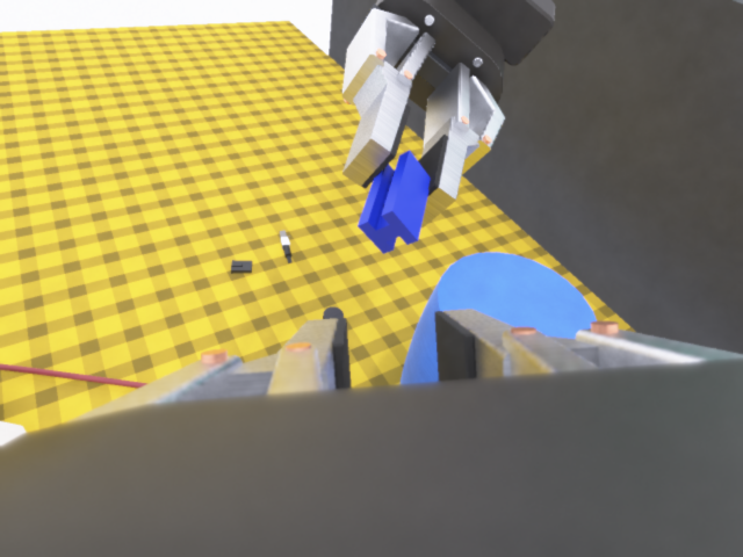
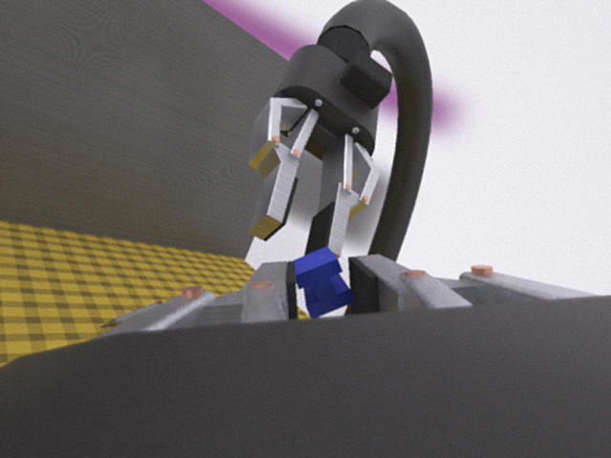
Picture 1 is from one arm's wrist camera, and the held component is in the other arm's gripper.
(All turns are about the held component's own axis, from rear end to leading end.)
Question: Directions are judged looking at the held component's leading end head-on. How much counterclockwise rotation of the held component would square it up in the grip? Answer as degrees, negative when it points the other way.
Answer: 18.1
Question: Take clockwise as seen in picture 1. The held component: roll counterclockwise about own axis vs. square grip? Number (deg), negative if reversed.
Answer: -18.1
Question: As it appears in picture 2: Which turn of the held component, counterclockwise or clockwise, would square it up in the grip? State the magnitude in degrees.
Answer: 18.1 degrees clockwise
